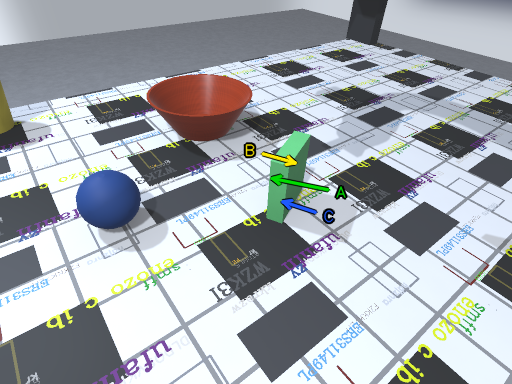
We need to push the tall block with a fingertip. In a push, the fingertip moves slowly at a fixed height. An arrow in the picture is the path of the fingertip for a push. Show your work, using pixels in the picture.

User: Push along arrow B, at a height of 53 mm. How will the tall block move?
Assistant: Center of mass: (288, 176)
Path: (263, 153) to (294, 162)
The push is 53 mm up, and the edge of the base is 9 mm past the center of mass.
Tipping takes table friction over about 0.2, and most tables have more.
Answer: It starts to tip over.
